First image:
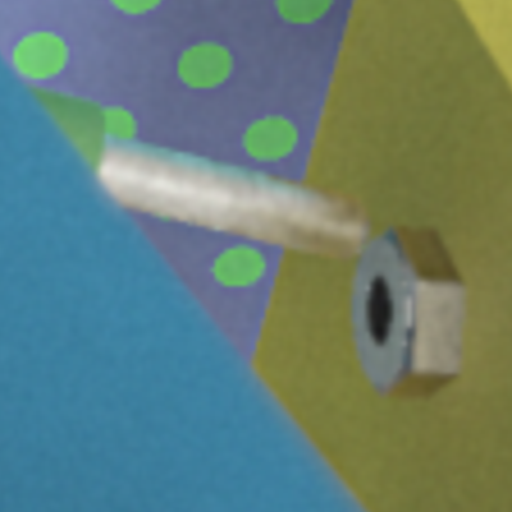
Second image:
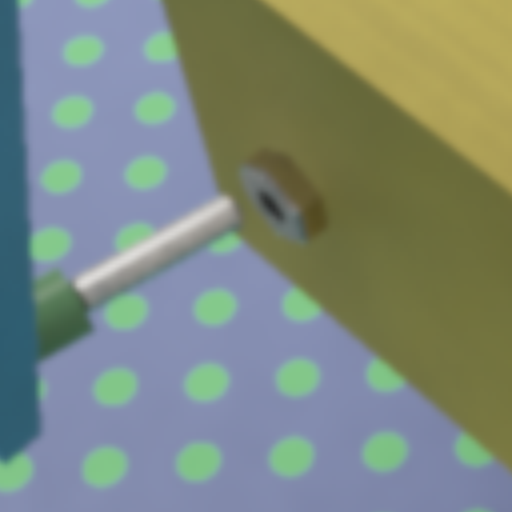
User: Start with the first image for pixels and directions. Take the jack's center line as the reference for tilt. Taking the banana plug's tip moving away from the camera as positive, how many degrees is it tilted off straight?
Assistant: 5°

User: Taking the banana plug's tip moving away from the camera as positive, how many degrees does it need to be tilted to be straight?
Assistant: -5°

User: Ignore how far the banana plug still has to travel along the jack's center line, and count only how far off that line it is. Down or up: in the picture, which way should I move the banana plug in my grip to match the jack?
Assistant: down

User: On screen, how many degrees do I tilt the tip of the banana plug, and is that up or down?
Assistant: 9°, up

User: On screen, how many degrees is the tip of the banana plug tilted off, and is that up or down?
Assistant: 9°, down

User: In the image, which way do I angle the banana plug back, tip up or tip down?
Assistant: Tip up
